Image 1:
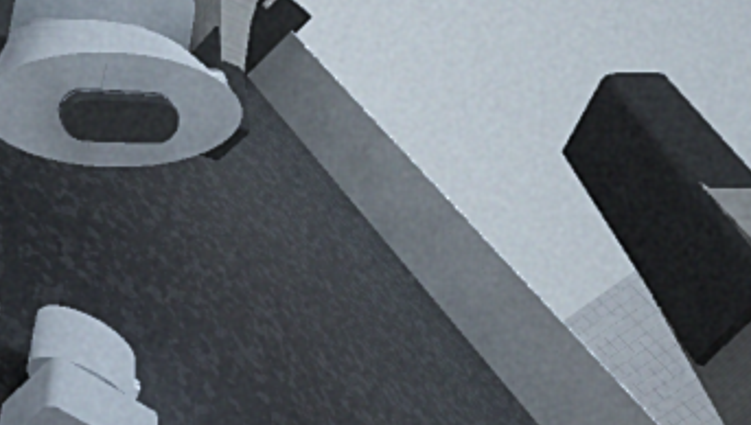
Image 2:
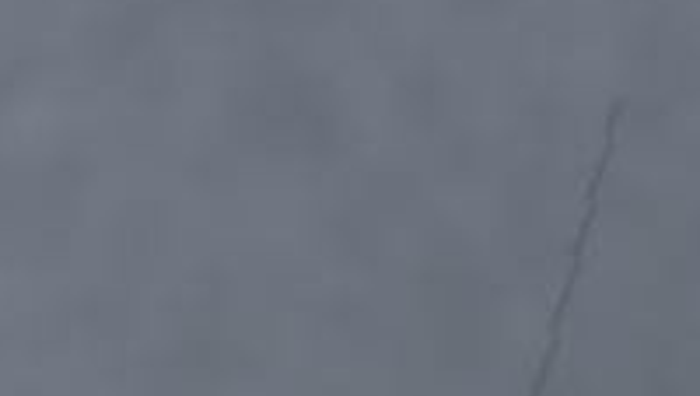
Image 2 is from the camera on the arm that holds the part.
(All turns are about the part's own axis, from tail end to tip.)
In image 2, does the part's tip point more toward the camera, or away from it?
Away
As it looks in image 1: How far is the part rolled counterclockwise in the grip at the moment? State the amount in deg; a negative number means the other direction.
+18
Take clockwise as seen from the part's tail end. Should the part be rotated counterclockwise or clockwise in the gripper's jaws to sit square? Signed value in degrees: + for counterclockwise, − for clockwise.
+18
